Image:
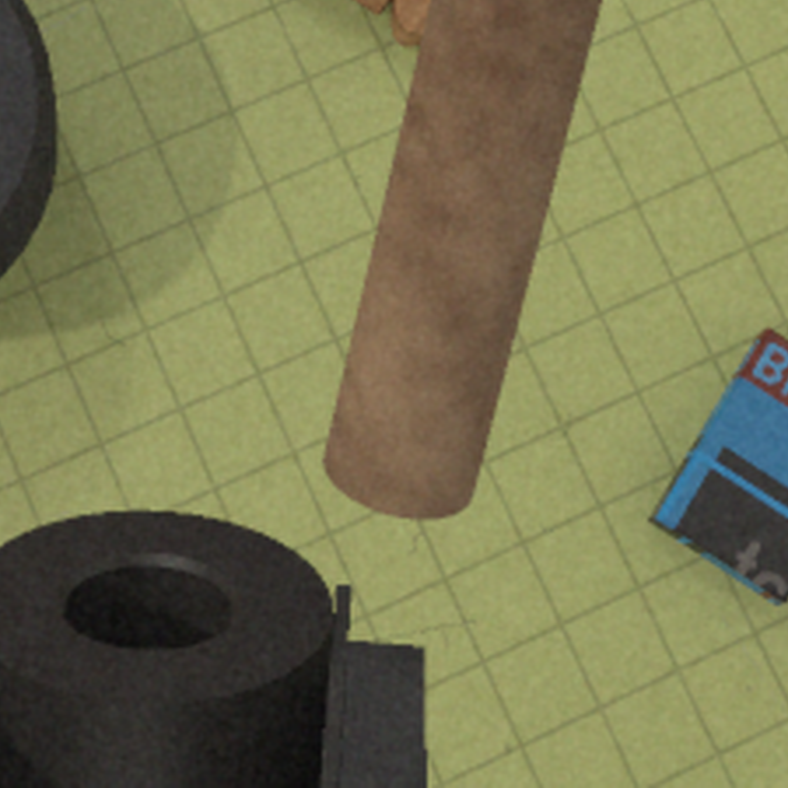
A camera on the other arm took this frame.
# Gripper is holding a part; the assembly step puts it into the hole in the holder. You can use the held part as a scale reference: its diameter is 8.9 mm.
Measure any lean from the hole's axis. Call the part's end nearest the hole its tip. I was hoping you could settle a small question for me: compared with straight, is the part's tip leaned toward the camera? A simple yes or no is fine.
No

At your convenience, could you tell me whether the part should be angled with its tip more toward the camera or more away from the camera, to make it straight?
Toward

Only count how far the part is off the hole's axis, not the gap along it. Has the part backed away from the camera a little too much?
No

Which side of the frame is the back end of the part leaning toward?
Right

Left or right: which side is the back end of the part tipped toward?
Right

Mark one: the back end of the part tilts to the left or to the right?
right

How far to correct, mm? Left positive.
14.3 mm

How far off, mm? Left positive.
-14.3 mm
